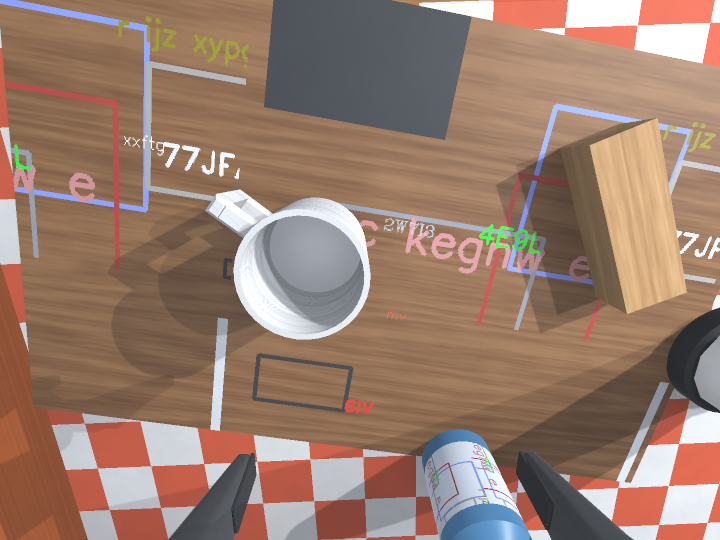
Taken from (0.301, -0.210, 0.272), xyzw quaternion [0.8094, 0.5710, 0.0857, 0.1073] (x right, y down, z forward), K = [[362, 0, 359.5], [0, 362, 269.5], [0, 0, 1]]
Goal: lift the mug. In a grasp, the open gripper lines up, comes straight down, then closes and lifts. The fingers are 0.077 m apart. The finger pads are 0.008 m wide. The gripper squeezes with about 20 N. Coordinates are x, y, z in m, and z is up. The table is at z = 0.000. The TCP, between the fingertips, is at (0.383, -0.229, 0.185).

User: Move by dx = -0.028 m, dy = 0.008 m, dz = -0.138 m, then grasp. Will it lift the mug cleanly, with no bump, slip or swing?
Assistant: Yes

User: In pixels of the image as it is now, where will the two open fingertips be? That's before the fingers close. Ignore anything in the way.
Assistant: (305, 256) and (426, 256)

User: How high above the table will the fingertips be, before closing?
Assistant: 0.047 m

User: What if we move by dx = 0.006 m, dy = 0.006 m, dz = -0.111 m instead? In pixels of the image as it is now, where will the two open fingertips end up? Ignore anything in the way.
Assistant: (317, 321) and (447, 321)

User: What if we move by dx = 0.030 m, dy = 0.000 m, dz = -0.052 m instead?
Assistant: (312, 423) and (481, 422)

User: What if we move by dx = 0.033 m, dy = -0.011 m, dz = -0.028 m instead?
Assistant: (284, 481) and (479, 479)

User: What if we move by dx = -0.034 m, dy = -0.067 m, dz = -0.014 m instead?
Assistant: (32, 407) and (274, 406)

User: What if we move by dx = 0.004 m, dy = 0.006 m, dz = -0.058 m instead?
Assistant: (304, 365) and (475, 364)

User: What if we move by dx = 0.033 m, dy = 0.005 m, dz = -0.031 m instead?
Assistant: (321, 461) and (513, 460)
